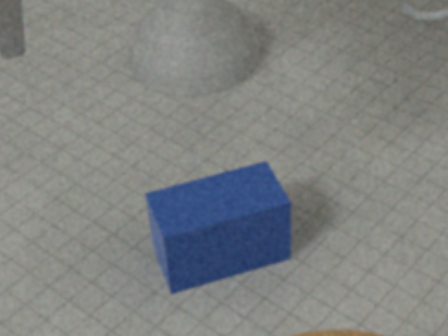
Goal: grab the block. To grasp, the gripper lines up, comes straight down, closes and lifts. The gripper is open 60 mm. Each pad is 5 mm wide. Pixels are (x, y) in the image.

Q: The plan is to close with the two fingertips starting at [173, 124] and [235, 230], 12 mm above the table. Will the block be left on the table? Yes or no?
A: Yes
